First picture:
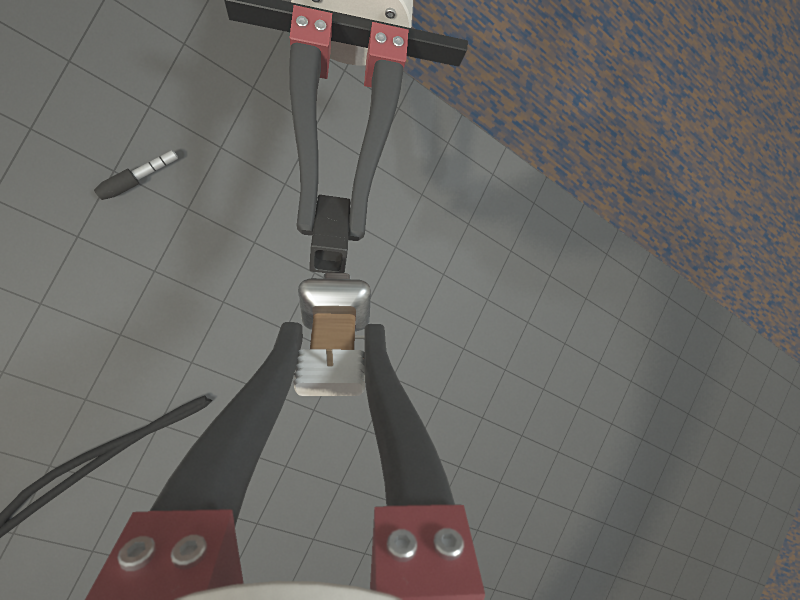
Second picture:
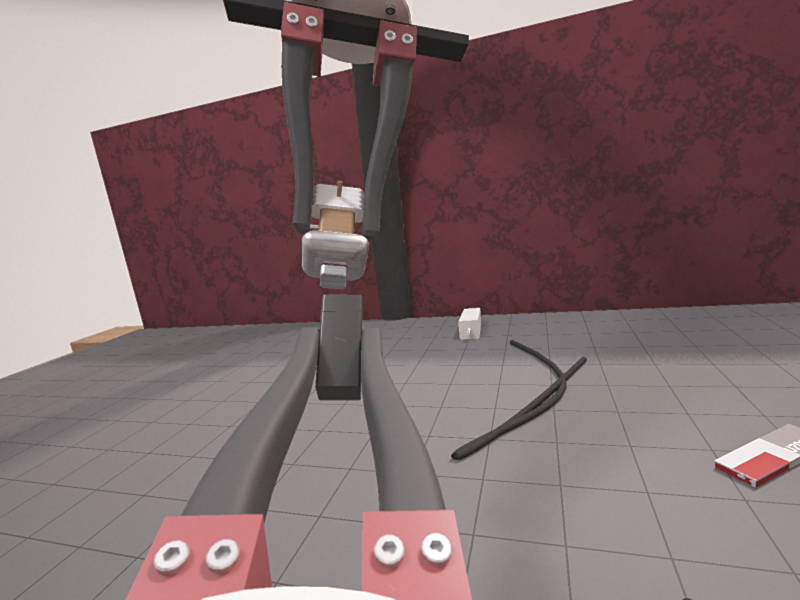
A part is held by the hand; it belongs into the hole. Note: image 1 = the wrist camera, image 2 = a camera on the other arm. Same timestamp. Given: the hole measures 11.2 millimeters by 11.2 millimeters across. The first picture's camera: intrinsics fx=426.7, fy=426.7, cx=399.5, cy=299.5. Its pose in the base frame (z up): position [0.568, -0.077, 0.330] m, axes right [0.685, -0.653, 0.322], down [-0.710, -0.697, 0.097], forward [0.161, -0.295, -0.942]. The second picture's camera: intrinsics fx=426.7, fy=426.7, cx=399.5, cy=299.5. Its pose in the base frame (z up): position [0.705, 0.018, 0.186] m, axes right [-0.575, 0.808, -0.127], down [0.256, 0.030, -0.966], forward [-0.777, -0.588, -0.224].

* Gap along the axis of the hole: 10.8 mm
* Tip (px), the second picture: (333, 281)
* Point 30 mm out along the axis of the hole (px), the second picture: (346, 244)
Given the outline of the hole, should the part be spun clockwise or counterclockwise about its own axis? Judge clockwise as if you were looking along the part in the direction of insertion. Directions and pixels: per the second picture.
Clockwise
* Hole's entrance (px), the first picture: (328, 261)
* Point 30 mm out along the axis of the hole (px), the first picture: (322, 316)
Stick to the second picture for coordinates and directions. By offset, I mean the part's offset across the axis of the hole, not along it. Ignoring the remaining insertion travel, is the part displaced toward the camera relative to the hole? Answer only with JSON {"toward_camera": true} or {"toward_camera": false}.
{"toward_camera": false}
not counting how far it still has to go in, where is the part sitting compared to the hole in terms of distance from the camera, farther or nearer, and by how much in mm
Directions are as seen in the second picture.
farther, 0.9 mm
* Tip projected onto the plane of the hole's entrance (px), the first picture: (338, 263)
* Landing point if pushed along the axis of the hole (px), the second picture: (331, 304)
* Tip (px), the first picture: (337, 281)
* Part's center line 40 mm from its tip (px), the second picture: (337, 208)
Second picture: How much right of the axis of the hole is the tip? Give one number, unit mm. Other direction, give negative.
-4.4
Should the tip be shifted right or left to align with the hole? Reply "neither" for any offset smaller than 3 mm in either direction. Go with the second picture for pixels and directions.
Right
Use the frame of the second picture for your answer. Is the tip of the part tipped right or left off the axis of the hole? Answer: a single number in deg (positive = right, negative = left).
0
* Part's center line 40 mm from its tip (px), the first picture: (331, 364)
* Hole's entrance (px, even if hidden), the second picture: (343, 304)
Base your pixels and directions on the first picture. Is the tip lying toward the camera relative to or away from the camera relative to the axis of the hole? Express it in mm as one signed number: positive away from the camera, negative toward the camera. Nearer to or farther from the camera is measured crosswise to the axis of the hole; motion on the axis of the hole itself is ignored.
0.7
